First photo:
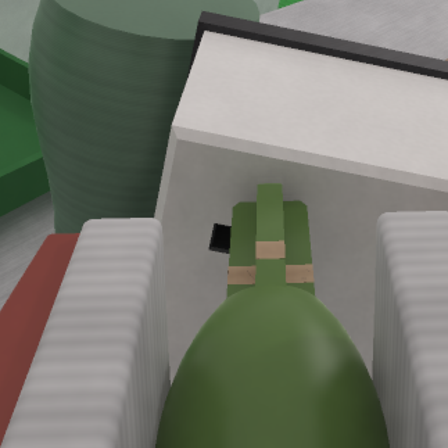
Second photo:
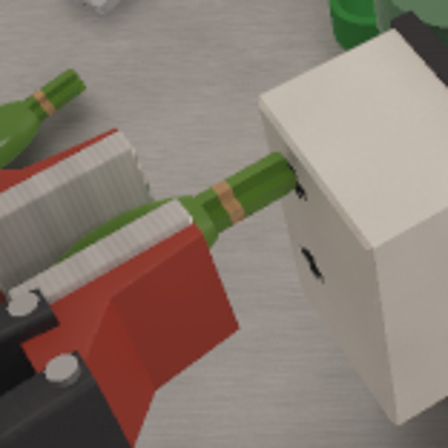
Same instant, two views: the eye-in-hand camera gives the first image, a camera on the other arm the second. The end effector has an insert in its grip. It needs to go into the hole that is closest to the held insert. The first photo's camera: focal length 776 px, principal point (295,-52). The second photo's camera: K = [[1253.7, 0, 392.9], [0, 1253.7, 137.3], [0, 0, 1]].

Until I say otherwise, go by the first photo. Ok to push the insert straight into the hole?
Not yet. Swing the insert's back end 3 deg left, pivoting on its tip. Twist it 12 deg clockwise, as seen from its back end. Move the insert 1.8 mm left and 5.3 mm to the far side. Then slide it straight in.
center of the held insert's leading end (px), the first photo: (269,210)
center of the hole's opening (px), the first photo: (250,244)
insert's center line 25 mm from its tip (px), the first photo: (272,403)
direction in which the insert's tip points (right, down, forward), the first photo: [-0.04, -0.26, 0.97]
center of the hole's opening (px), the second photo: (294,180)
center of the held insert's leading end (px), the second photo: (287,169)
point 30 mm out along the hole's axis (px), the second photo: (140,261)
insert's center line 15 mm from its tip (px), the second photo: (211,212)
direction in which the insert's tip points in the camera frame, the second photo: [0.82, -0.47, 0.32]
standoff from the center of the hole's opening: 1.2 mm
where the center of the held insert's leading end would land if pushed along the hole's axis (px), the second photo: (293,166)
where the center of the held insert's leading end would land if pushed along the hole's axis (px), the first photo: (270,203)
